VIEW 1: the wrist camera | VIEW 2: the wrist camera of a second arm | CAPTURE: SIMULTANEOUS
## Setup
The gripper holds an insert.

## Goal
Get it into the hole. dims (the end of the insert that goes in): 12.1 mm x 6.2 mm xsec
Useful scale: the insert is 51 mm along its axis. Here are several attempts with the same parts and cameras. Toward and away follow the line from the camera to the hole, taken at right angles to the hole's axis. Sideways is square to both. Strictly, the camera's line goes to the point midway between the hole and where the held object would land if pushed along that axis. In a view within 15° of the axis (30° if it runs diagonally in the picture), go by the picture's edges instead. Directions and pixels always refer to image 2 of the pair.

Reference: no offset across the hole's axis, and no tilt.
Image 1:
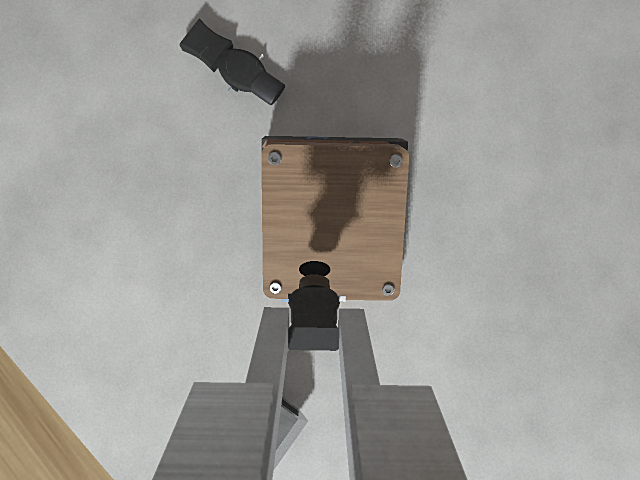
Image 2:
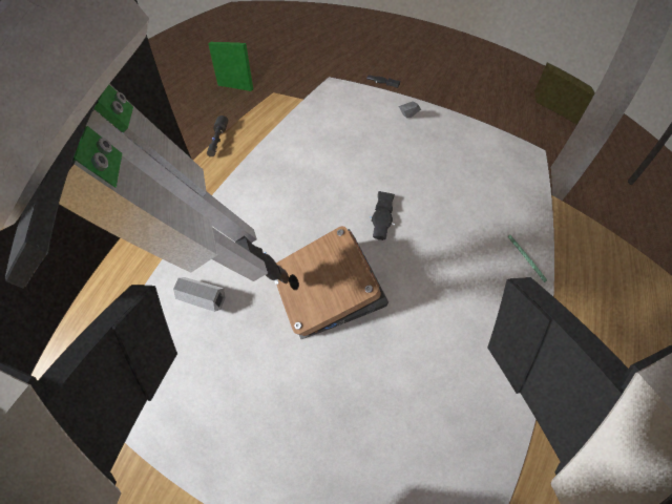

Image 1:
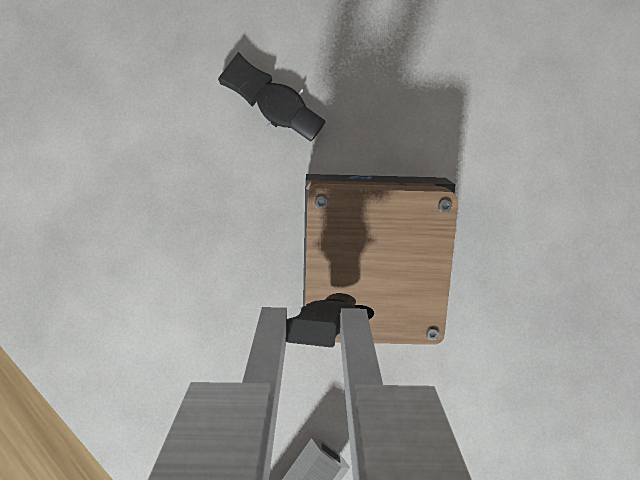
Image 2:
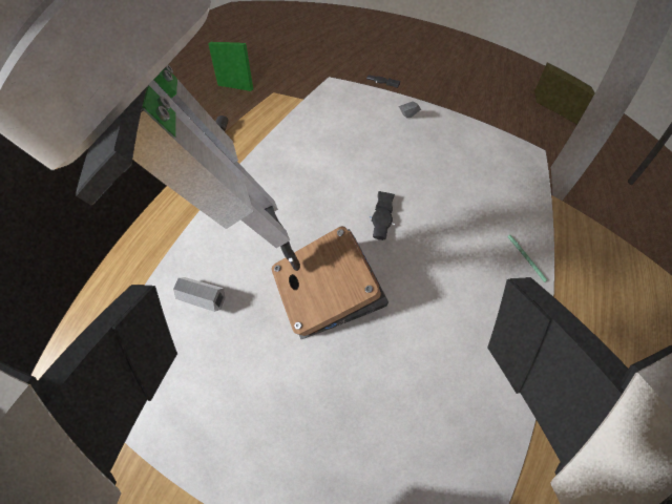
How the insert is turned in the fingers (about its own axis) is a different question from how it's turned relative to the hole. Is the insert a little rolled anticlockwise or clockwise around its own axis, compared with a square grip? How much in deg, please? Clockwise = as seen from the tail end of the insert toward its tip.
1° clockwise
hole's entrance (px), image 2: (293, 282)

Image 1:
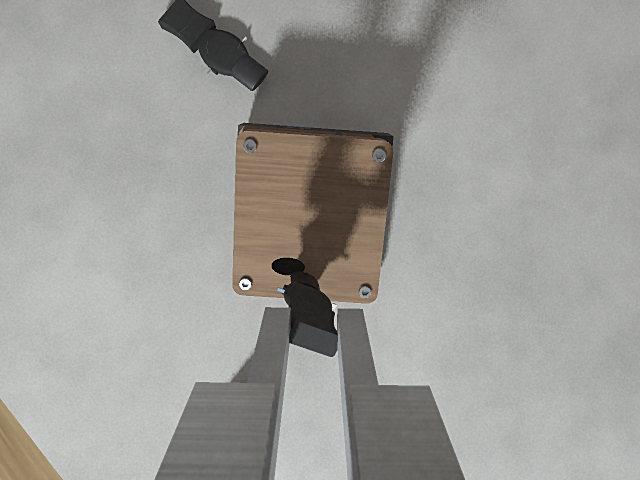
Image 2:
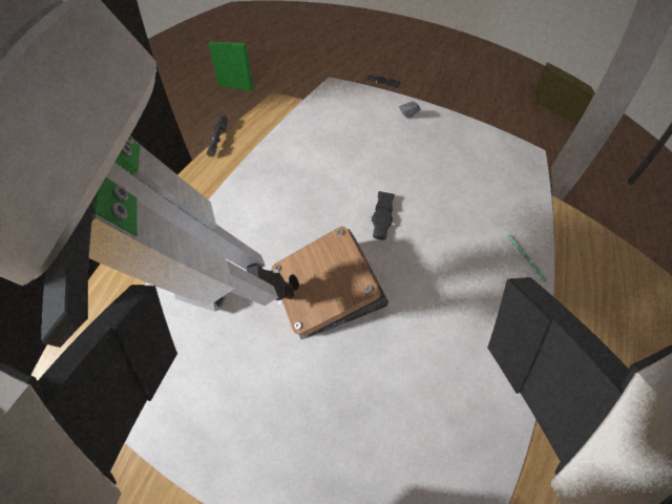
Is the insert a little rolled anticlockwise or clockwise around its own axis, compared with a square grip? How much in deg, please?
22° clockwise
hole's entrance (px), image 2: (293, 282)

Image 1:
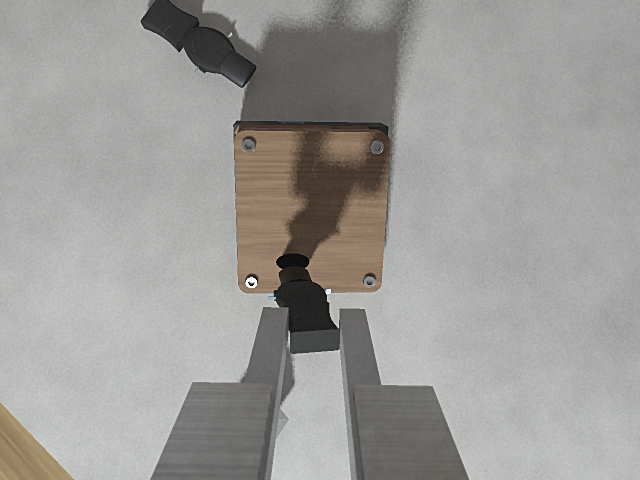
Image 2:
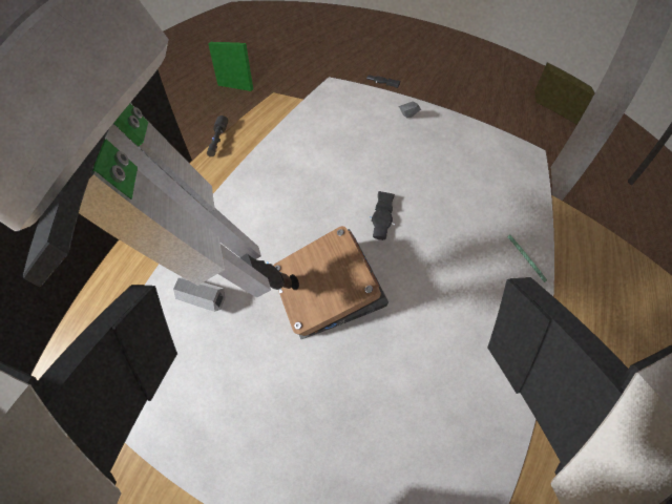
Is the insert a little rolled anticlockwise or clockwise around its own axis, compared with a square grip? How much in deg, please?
0°
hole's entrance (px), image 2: (293, 282)
